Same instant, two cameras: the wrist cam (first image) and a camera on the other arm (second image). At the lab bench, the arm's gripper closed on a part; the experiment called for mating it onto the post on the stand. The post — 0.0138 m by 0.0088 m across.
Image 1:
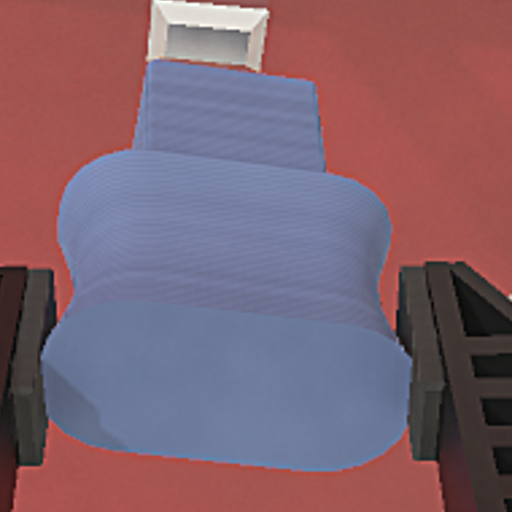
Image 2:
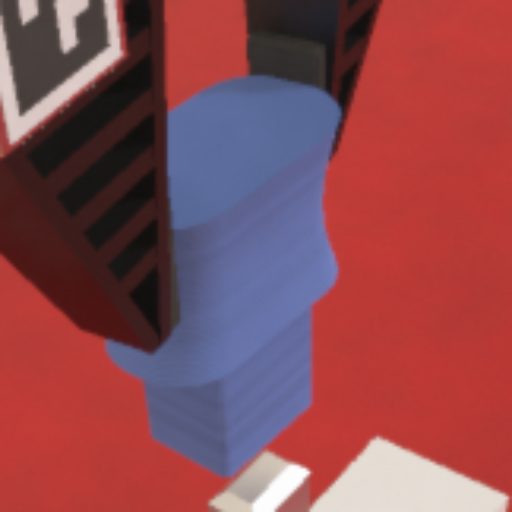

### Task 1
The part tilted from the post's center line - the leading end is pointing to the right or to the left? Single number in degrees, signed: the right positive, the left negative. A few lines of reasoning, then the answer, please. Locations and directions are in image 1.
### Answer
Leading end at (222,120)
30 mm back along its center line: (227,297)
If it were straight, that would be at (223,295)
The difference has a component of 3.7 px to the right
At about 10.34 px/mm, that's 3.7 / 10.34 = 0.4 mm
Its back end leans asin(0.4 / 30) = 1° that way, so its leading end points to the left
Answer: -1
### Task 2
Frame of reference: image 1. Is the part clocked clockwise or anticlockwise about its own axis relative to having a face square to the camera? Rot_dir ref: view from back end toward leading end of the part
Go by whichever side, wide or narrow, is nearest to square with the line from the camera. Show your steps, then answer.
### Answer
Across its leading end, its midline runs from (139,109) to (305,131)
Square to the camera, that would run from (138,122) to (307,118)
So it's rolled about 11° clockwise
Answer: Clockwise
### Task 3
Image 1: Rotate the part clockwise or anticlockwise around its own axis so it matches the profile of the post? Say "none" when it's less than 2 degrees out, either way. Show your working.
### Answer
Across its leading end, its midline runs from (139,109) to (305,131)
Matched to the post, that would run from (138,113) to (306,127)
So it's rolled about 3° clockwise
Answer: Anticlockwise
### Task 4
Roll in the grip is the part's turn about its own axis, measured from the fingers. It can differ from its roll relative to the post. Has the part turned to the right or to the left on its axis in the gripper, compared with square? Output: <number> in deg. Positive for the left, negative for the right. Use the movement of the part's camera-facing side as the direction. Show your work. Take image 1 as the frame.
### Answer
Across its leading end, its midline runs from (139,109) to (305,131)
Square in the fingers, that would run from (138,121) to (307,119)
So it's rolled about 10° to the right
Answer: -10
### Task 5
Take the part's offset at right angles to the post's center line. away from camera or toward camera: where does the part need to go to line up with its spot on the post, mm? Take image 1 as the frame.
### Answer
toward camera, 2.9 mm
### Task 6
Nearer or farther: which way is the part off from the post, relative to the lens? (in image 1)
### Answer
Farther
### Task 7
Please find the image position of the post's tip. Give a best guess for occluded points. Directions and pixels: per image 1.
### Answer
(207,44)
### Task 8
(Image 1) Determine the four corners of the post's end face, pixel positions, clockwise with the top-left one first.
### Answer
(168,23), (250,31), (245,65), (164,57)
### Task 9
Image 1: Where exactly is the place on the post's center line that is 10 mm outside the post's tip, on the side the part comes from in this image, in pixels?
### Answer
(206,89)
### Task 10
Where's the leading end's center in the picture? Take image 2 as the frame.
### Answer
(232,419)
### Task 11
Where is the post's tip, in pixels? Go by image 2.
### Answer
(259,477)
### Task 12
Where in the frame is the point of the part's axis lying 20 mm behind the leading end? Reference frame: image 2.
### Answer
(224,305)
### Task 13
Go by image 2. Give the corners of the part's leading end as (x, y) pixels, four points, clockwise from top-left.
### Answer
(148,437), (236,363), (315,402), (227,481)
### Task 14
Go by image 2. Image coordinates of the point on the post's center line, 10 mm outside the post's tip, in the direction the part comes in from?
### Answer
(257,428)
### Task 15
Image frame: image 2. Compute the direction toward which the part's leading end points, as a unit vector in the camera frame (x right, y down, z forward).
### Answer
[0.05, 0.65, 0.76]
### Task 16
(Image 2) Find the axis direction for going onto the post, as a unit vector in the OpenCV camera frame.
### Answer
[0.04, 0.66, 0.75]
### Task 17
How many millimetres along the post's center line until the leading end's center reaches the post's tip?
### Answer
11.9 mm
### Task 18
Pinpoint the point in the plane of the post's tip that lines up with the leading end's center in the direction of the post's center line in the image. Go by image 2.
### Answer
(235,479)
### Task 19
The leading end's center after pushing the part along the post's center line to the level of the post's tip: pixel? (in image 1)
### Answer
(222,65)
